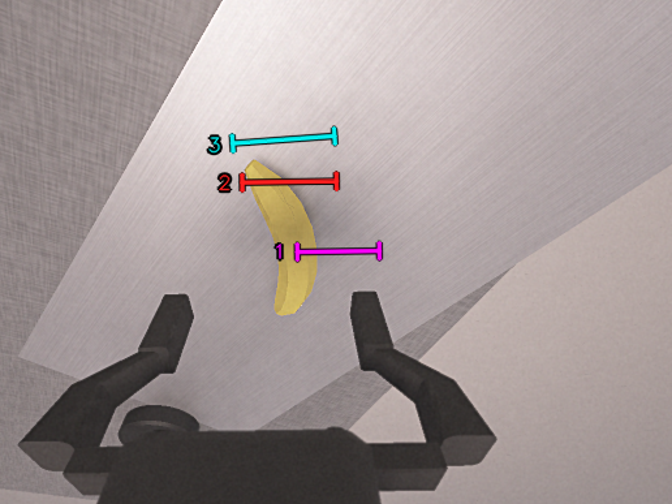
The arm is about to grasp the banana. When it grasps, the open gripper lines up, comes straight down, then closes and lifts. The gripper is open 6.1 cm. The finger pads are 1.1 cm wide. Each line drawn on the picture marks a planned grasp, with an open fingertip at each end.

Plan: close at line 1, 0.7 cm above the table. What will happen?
A finger hits the banana on the way in.
